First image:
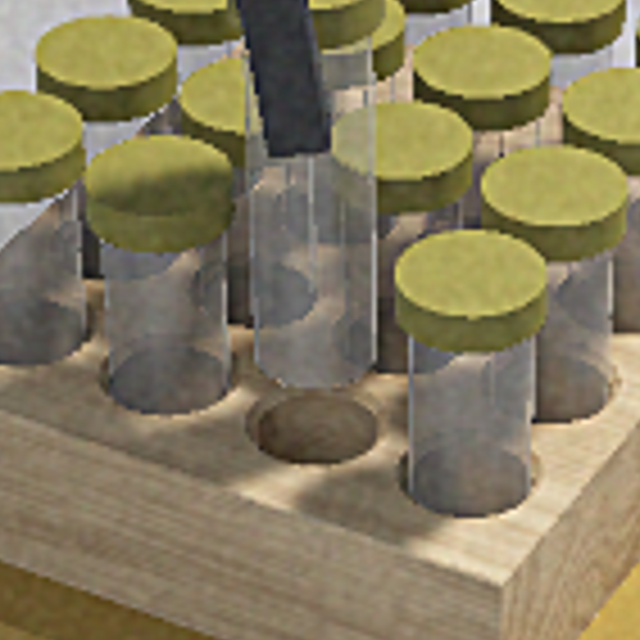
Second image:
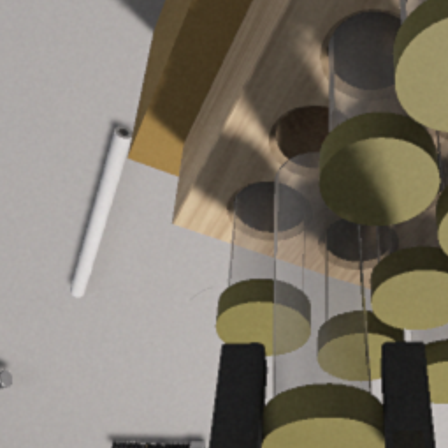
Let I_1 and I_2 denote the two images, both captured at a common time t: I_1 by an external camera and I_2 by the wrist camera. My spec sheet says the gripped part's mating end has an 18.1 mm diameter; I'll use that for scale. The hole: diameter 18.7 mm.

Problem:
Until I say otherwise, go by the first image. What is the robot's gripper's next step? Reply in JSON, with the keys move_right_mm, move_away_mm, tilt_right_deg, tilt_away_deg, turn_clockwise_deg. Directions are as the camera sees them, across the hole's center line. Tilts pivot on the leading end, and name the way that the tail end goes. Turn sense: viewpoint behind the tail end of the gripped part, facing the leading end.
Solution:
{"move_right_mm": 0.0, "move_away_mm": 0.0, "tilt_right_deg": 0, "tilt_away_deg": -2, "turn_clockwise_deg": 0}
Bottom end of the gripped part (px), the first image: (316, 359)
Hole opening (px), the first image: (317, 422)
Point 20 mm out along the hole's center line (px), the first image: (315, 315)
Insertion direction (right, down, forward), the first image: [-0.05, 0.80, 0.60]
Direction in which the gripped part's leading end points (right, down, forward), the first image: [-0.04, 0.82, 0.57]
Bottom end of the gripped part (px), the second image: (315, 180)
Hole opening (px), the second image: (315, 143)
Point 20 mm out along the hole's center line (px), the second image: (315, 207)
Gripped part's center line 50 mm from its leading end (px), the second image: (321, 372)
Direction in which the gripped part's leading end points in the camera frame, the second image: [-0.05, -0.83, 0.55]
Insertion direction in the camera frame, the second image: [-0.02, -0.84, 0.55]
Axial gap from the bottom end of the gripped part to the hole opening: 12 mm
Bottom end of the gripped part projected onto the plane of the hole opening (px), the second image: (315, 143)
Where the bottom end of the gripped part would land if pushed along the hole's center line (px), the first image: (317, 422)
